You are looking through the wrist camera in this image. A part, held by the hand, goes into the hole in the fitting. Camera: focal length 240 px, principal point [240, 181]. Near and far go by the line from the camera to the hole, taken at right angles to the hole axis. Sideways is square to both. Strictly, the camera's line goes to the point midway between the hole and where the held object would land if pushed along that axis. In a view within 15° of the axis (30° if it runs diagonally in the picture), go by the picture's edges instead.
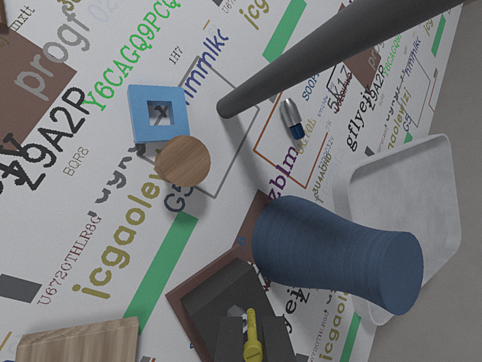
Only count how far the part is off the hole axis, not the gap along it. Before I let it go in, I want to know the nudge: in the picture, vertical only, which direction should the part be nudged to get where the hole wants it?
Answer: Down

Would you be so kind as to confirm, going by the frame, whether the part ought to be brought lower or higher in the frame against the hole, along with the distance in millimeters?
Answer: Lower, 7.4 mm

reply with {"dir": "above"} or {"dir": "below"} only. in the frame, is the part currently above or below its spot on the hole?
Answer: {"dir": "above"}

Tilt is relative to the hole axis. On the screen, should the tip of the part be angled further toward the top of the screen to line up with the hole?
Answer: No

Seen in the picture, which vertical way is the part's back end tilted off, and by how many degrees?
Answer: Down, 22°

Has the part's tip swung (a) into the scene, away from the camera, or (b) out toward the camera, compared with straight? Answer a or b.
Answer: a

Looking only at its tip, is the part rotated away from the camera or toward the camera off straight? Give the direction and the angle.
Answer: Away from the camera, 21°

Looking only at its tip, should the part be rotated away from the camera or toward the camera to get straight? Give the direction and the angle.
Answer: Toward the camera, 21°
